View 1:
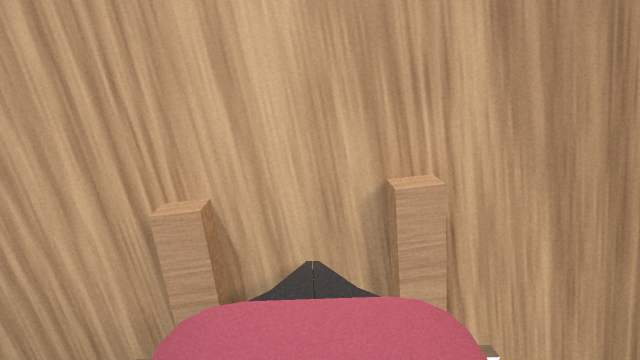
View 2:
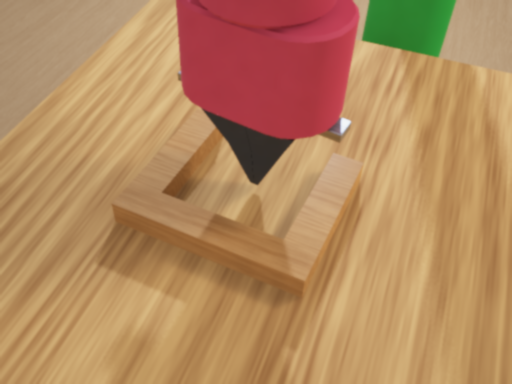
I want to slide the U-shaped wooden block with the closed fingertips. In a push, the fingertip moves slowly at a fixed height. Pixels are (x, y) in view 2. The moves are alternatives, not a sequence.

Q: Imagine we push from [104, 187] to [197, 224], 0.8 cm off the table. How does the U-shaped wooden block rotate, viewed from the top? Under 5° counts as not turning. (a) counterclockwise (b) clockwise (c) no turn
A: a

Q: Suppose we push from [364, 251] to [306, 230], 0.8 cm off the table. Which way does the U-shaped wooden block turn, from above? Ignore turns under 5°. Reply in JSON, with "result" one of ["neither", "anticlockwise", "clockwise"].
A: {"result": "neither"}

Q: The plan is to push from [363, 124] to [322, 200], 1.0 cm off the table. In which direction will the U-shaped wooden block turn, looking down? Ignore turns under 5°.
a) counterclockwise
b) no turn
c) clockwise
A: c

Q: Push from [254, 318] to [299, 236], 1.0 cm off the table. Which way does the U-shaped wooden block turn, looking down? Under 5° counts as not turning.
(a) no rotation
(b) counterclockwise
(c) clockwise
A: b

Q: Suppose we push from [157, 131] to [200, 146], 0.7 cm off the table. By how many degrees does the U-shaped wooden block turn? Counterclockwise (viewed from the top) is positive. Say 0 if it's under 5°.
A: -8

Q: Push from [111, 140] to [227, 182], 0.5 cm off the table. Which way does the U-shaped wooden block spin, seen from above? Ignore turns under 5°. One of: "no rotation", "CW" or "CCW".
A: CW

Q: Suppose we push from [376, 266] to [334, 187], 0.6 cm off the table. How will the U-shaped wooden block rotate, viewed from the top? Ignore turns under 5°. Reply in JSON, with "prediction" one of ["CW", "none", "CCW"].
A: {"prediction": "CCW"}

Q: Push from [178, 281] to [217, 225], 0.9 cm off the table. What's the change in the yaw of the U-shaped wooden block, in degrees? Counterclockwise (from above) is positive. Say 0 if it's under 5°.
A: 0

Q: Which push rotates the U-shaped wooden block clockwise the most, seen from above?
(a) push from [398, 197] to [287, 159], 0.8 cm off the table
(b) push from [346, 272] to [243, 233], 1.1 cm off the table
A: (b)

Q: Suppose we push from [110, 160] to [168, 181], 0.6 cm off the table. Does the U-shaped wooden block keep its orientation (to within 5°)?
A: Yes

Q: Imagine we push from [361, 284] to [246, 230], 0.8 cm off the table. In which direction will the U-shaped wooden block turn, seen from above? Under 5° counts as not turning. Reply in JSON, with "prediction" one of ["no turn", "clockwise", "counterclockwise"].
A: {"prediction": "clockwise"}

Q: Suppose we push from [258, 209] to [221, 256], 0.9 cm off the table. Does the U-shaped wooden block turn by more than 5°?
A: Yes
